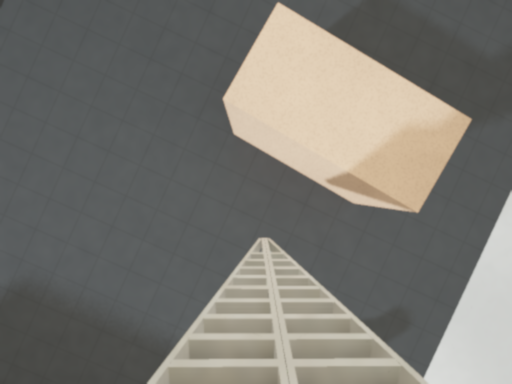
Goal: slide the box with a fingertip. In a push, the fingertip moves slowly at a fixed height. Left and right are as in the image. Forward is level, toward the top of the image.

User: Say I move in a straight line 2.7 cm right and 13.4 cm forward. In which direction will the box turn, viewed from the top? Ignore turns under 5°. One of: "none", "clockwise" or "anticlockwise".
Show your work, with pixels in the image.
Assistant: The push goes from (264, 242) to (302, 54).
In the image, it goes mostly up.
The center of mass is at (325, 128). Projected to the push's height, it's at (340, 115).
The push's line passes left of the center of mass.
Pushing up, left of the center of mass, turns it clockwise.
Answer: clockwise
